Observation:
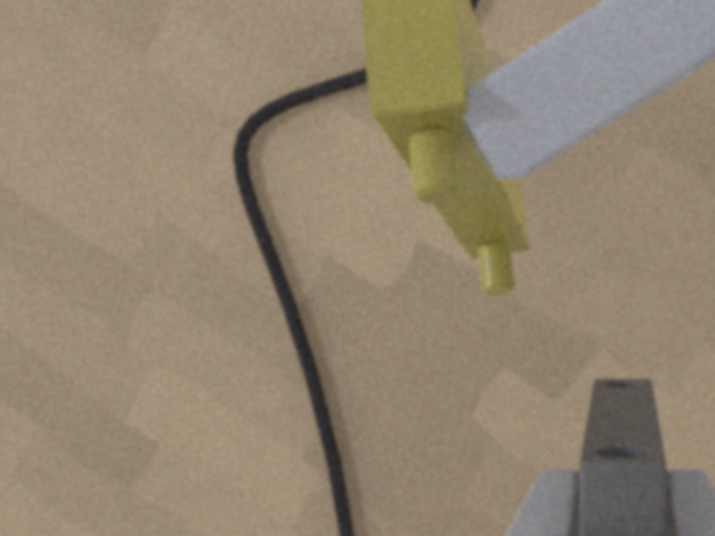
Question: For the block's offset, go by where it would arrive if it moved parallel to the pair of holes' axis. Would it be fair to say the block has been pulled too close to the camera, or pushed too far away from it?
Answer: pulled

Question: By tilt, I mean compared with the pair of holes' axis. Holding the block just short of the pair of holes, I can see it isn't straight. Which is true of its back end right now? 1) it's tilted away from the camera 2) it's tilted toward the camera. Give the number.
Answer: 1

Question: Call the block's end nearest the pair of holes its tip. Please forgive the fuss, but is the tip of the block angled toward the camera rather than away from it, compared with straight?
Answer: Yes

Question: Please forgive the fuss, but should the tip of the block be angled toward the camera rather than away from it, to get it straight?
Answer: No

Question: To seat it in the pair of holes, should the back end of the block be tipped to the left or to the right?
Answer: right

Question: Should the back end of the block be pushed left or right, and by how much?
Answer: Right, 7°

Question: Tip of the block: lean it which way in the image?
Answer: Left

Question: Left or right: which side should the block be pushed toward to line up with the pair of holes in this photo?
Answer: right
